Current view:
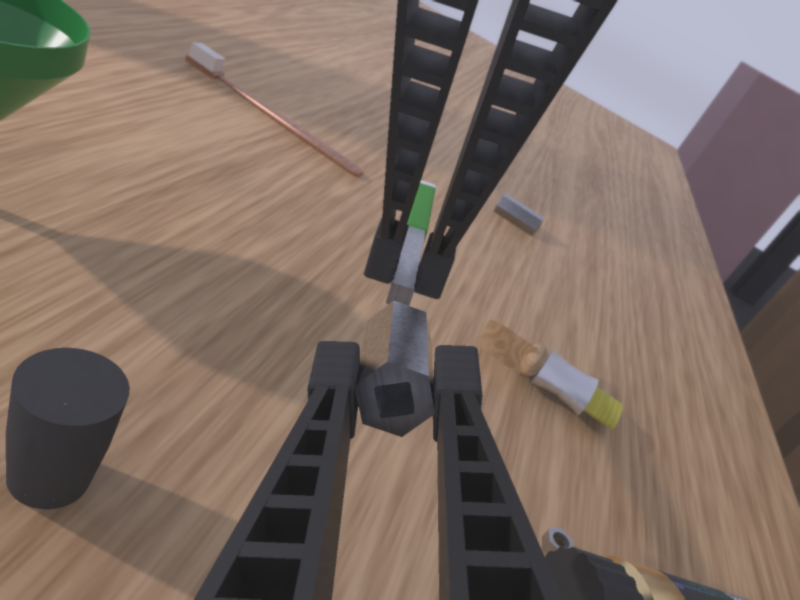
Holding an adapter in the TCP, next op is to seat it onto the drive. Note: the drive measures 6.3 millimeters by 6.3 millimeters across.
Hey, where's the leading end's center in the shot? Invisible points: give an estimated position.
(399, 331)
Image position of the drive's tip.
(399, 296)
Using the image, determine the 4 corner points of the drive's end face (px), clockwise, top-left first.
(392, 282), (414, 289), (407, 310), (385, 303)
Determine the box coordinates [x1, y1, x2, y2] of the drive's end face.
[385, 282, 414, 310]
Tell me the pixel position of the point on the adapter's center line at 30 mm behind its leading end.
(395, 392)
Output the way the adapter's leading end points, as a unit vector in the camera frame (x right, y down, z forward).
[0.03, -0.34, 0.94]
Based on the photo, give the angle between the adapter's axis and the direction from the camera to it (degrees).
22.3°
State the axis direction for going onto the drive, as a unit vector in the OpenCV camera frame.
[0.09, -0.39, 0.92]
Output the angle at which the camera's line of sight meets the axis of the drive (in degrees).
22.9°
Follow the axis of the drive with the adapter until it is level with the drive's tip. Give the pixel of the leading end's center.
(408, 291)
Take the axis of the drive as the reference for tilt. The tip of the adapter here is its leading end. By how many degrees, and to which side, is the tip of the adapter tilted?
3.0° to the left
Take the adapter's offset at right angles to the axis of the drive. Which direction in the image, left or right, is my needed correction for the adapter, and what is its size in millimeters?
Left, 1.9 mm
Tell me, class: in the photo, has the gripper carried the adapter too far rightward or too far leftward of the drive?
It has carried it too far rightward.
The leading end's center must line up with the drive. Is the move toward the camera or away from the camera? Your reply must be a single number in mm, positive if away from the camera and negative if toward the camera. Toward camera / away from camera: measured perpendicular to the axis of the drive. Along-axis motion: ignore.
2.1
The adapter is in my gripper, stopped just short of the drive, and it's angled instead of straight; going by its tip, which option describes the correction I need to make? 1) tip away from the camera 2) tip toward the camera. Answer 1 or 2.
2
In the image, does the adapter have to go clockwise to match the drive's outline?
Yes.
